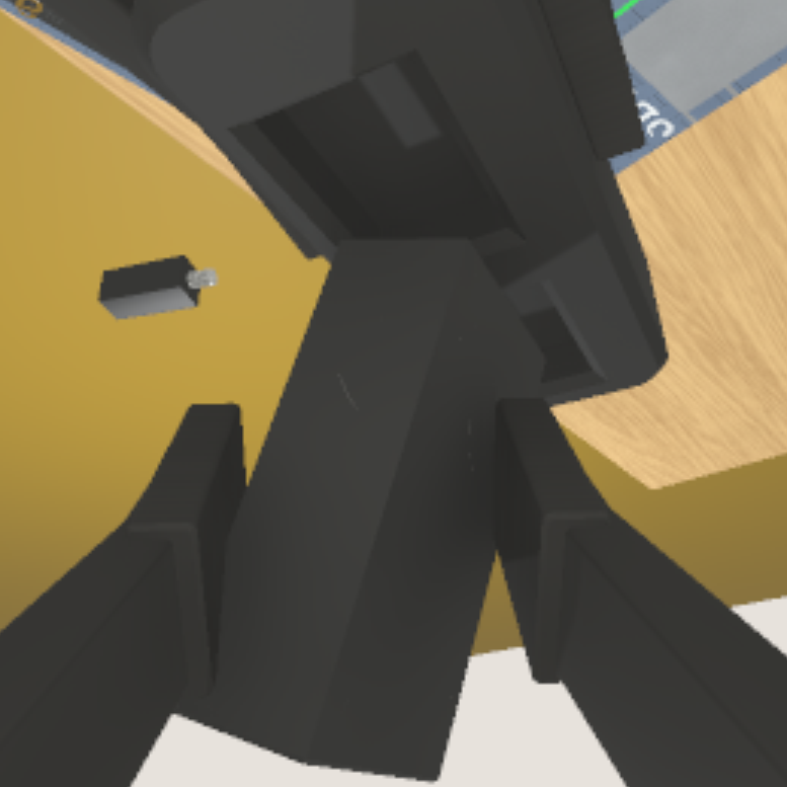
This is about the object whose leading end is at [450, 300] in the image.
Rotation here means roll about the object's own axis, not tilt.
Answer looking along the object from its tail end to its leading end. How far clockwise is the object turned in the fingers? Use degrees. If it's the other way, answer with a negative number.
-29
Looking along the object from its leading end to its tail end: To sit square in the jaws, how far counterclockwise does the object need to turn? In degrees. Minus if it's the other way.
29
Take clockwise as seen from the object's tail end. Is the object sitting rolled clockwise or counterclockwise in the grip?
counterclockwise
